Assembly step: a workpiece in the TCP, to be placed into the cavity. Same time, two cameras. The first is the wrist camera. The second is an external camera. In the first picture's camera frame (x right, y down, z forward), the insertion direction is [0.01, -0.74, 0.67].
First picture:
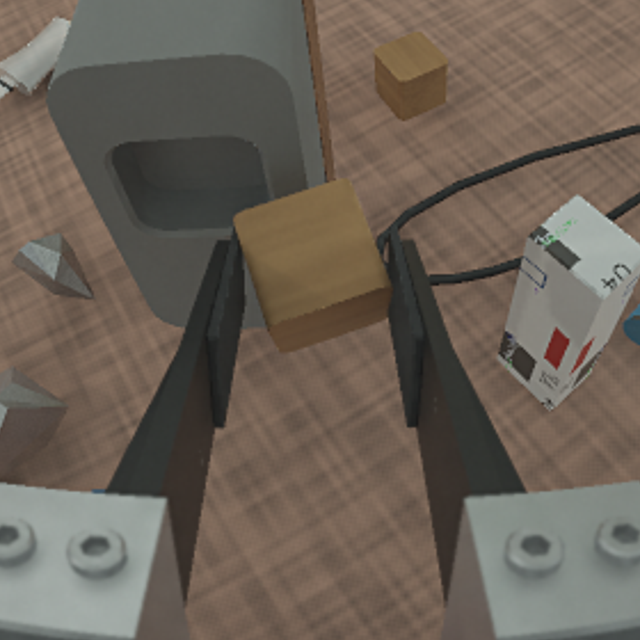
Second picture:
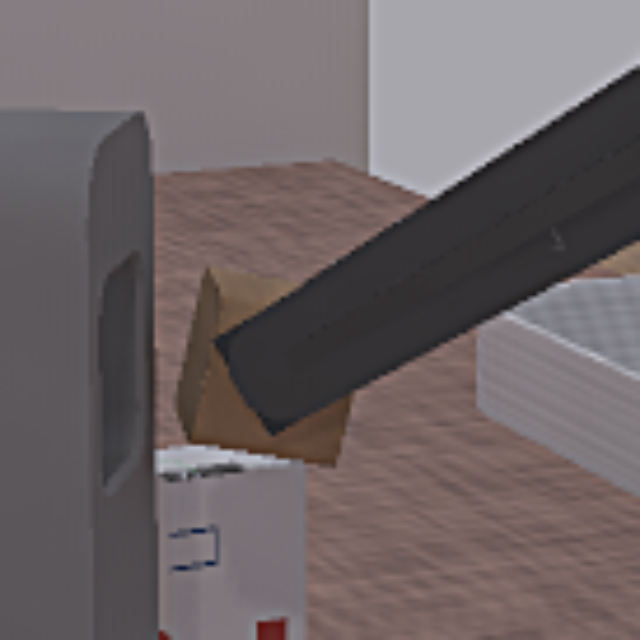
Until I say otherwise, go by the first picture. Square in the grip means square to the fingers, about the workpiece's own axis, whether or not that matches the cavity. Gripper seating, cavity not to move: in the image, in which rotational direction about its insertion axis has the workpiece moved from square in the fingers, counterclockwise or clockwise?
Counterclockwise
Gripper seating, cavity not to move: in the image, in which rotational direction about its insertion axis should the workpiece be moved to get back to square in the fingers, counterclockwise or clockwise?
Clockwise
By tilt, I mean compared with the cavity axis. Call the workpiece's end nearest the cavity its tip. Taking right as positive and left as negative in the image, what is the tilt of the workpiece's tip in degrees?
-19°
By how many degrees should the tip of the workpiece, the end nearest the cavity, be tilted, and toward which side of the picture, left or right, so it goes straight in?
19° to the right
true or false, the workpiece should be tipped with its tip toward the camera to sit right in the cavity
false
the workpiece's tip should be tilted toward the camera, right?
no
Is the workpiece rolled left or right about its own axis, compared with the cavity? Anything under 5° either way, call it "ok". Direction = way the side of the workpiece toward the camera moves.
ok
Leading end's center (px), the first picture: (296, 219)
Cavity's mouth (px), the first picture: (193, 191)
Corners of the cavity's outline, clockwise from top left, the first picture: (102, 148), (255, 137), (276, 230), (142, 236)
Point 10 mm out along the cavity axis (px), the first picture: (188, 235)
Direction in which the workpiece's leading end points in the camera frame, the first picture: [-0.30, -0.82, 0.48]
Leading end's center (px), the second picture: (197, 353)
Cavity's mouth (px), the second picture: (123, 371)
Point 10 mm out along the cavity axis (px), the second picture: (197, 373)
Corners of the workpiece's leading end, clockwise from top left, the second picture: (205, 261), (223, 299), (189, 448), (173, 405)
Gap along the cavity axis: 6.3 mm
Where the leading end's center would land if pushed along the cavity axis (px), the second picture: (152, 352)
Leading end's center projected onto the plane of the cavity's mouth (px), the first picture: (297, 191)
